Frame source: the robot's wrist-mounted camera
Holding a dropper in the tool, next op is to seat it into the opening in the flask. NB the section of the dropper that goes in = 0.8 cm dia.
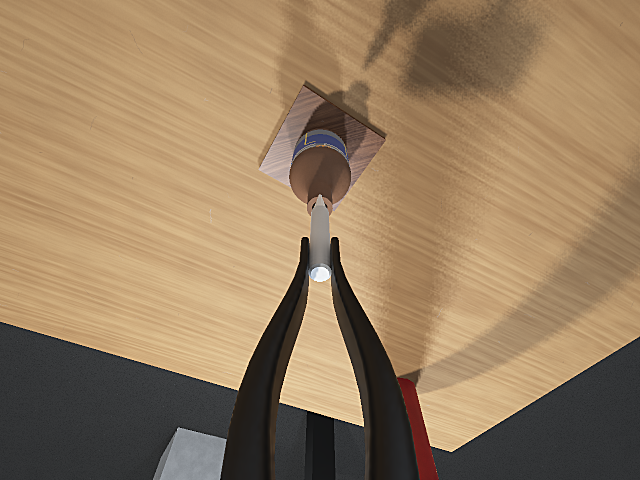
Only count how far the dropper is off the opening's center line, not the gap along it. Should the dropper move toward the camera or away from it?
away
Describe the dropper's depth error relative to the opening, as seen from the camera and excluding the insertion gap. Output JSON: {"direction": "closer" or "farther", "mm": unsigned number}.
{"direction": "closer", "mm": 11.7}
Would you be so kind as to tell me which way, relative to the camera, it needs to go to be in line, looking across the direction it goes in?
Away from the camera
